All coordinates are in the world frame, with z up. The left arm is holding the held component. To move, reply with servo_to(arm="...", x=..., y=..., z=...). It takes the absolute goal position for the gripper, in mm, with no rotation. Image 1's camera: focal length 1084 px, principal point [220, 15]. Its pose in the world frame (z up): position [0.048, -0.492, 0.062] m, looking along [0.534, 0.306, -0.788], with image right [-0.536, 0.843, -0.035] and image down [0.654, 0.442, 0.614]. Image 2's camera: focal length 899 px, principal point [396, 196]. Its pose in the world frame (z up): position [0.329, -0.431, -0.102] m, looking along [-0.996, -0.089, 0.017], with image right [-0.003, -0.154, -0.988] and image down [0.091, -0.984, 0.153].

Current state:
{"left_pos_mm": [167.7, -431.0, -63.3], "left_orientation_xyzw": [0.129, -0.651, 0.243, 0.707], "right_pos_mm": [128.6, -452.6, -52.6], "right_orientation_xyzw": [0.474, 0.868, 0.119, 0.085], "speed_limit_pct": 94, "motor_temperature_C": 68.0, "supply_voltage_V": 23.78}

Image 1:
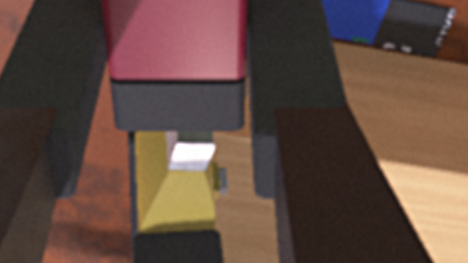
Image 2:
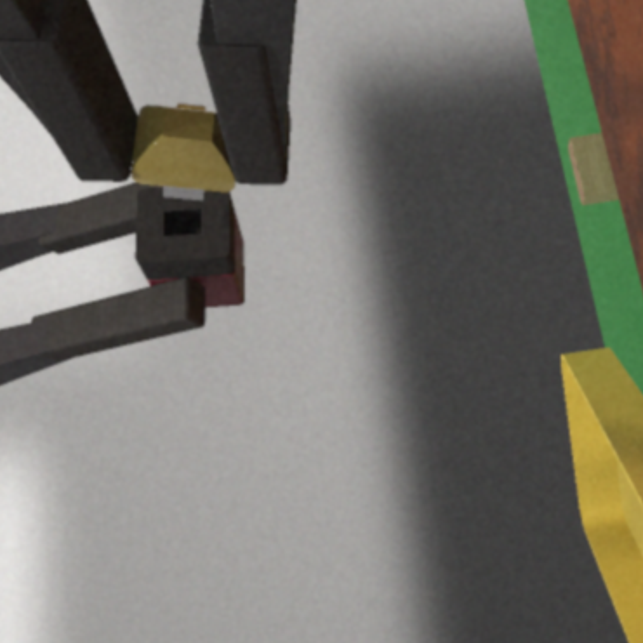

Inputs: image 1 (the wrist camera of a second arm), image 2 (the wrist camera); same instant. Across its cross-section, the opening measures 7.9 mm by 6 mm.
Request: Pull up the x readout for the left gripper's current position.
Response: 167.7 mm
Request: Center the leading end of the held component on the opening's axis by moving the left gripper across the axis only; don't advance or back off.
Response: servo_to(arm="left", x=168.8, y=-432.1, z=-60.7)
